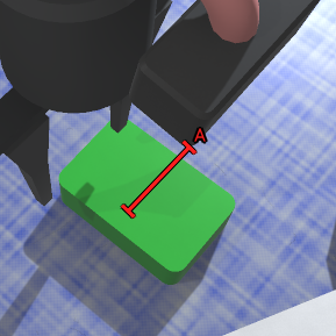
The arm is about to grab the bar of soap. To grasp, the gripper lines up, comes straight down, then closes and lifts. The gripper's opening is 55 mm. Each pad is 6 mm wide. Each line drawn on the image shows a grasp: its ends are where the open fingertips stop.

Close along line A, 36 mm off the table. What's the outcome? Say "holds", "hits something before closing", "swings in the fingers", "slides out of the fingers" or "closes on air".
closes on air
